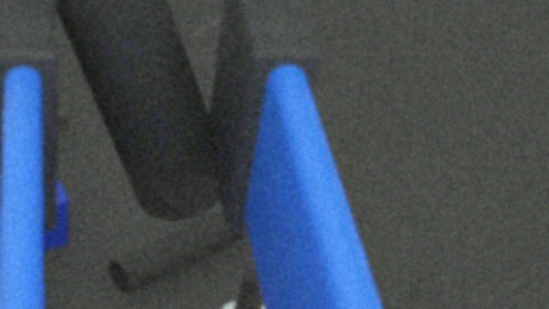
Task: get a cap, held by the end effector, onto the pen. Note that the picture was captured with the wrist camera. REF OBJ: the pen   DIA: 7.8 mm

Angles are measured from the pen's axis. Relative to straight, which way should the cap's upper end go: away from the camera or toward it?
Its upper end should go away from the camera.
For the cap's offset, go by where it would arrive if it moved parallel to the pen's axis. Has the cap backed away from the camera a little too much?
Yes
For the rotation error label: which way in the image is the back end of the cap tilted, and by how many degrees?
Left, 19.7°
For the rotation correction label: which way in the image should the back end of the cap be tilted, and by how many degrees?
Right, 19.7°
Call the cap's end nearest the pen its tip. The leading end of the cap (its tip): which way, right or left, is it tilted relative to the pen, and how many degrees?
Right, 19.7°
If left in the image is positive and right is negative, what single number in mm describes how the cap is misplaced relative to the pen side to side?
+10.0 mm
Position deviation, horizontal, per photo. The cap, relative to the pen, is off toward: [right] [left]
Left
